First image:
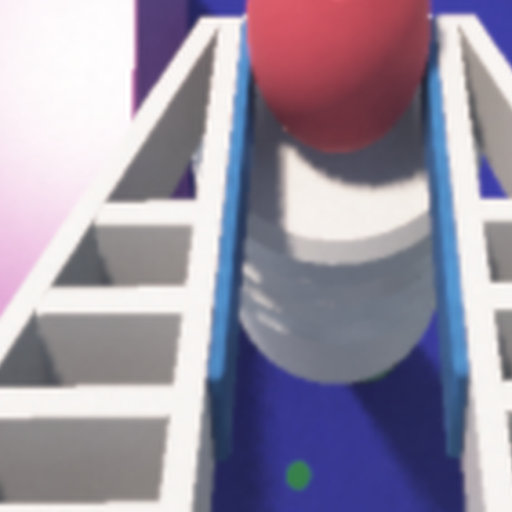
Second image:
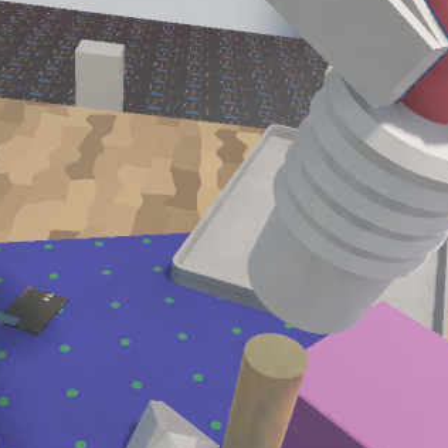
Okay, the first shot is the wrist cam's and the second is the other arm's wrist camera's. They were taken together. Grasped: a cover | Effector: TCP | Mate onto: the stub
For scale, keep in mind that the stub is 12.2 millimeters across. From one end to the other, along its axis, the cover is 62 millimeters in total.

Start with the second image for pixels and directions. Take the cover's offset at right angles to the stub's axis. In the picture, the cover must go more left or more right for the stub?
More left

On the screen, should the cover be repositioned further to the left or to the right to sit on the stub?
It should be repositioned further to the left.

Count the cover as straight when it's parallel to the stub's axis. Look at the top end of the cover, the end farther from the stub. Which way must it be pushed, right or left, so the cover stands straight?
Left

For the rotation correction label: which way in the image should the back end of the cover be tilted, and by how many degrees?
Left, 13°

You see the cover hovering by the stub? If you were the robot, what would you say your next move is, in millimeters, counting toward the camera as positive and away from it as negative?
+6.3 mm

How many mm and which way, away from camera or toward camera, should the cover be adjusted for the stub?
6.3 mm toward the camera.

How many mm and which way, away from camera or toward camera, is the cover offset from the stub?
6.3 mm away from the camera.

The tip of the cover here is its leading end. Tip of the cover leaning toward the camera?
No

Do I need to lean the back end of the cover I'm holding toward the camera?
No.
